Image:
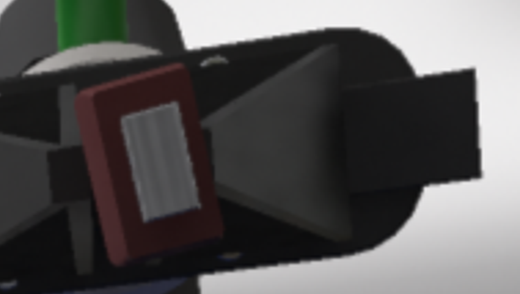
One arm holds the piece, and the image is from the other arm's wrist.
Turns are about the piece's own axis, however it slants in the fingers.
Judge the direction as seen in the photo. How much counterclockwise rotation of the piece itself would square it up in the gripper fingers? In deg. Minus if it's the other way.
-7
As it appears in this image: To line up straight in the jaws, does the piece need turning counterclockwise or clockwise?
clockwise
